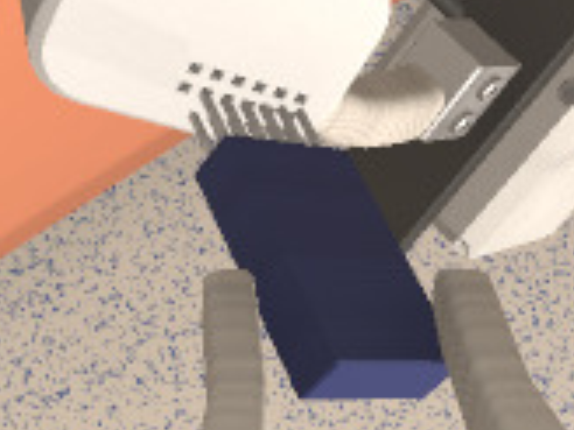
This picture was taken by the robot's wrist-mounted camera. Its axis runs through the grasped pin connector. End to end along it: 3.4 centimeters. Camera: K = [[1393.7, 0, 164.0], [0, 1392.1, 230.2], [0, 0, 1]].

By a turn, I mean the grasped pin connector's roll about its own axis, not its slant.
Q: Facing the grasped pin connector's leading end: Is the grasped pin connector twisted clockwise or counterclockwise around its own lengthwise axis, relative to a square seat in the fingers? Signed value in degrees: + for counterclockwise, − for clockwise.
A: 31.1

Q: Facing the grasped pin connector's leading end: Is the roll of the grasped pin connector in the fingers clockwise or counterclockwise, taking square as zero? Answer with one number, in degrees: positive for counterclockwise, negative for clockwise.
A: 31.1

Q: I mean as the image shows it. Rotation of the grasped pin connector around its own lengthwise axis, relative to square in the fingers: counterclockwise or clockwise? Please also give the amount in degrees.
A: 31.1 deg clockwise

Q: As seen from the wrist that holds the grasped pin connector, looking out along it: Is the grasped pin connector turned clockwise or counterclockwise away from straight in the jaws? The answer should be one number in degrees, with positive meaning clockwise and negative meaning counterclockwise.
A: 31.1
